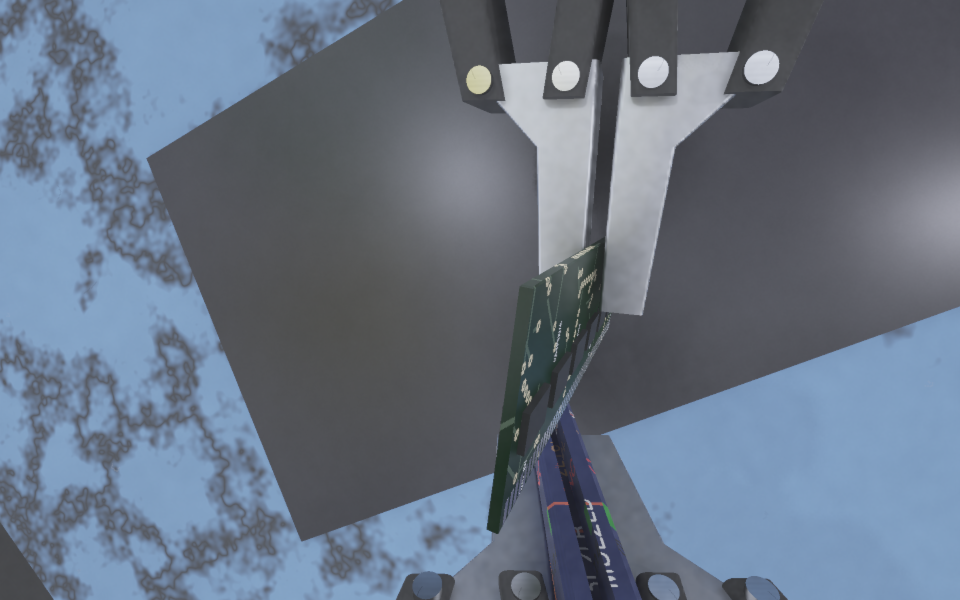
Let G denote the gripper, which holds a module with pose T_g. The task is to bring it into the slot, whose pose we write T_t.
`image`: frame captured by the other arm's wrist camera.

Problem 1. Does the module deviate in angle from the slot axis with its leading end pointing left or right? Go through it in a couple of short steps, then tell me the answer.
Leading end at (573, 385)
30 mm back along its center line: (597, 252)
If it were straight, that would be at (584, 252)
The difference has a component of 13.8 px right
At about 5.05 px/mm, that's 13.8 / 5.05 = 2.7 mm
Its tail end leans asin(2.7 / 30) = 5° that way, so its leading end points left
=> left
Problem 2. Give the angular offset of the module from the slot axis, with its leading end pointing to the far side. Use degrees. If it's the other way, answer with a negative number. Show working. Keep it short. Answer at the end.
If it were straight, the module would be seen about 64° from end-on
It's seen about 65° from end-on
Its tail end leans 65 - 64 = 1° to the far side, so its leading end points to the near side
=> -1
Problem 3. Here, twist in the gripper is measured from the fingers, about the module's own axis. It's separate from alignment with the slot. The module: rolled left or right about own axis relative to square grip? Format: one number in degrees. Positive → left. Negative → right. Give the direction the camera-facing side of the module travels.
6
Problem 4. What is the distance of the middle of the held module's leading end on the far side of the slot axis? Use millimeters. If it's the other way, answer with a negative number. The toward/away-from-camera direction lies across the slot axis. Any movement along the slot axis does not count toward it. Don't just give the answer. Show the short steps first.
Leading end at (573, 385), slot at (557, 433)
Gap along the axis ≈ 11.1 mm
Pushed straight in, it lands at (570, 429)
Its miss has a component of 5.9 px to the far side
Scale that way ≈ 2.41 px/mm
Offset = 5.9 / 2.41 = 2.4 mm
=> 2.4
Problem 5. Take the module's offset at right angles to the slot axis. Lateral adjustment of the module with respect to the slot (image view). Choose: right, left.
Left
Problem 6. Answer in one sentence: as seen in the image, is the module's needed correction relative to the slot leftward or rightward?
Its needed correction is leftward.
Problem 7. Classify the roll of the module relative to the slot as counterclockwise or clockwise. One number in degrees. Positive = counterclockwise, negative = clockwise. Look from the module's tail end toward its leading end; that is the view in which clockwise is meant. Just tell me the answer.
-23
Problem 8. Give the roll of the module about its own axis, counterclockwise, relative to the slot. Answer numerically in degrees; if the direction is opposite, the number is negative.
-23
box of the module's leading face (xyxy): [493, 328, 607, 522]
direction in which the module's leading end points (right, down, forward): [-0.11, 0.96, 0.28]
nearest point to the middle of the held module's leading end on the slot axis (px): (560, 389)
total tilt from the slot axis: 5°
